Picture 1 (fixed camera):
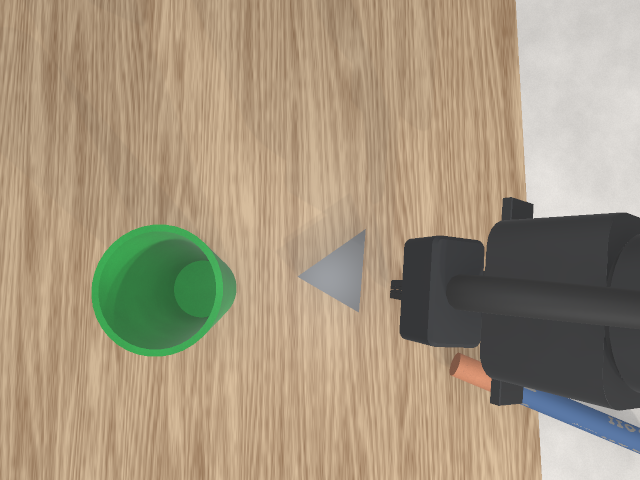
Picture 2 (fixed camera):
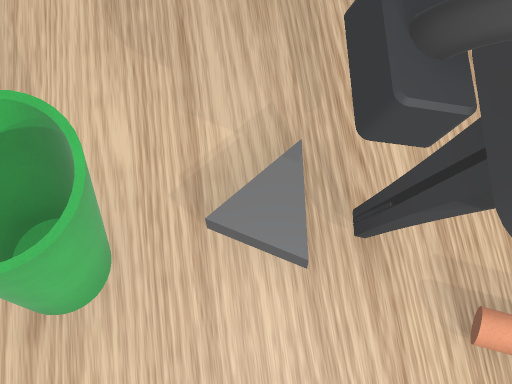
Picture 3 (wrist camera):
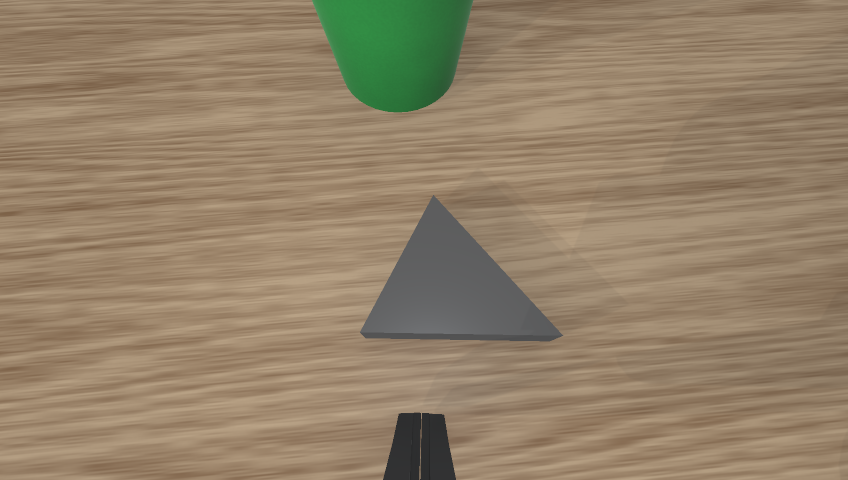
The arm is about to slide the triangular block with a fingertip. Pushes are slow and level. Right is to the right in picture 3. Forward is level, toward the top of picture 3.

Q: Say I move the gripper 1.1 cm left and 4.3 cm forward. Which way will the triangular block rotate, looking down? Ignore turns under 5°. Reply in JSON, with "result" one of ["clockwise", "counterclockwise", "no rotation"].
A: {"result": "clockwise"}
